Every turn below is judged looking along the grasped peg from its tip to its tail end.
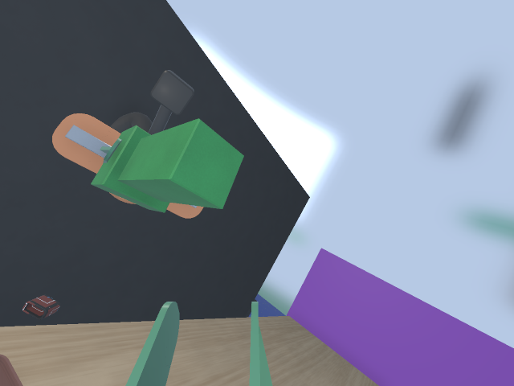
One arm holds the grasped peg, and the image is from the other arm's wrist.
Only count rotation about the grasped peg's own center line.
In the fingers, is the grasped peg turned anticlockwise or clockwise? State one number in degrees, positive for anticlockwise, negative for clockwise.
4
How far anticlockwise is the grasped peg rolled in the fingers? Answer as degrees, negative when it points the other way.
4
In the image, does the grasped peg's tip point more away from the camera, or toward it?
Toward
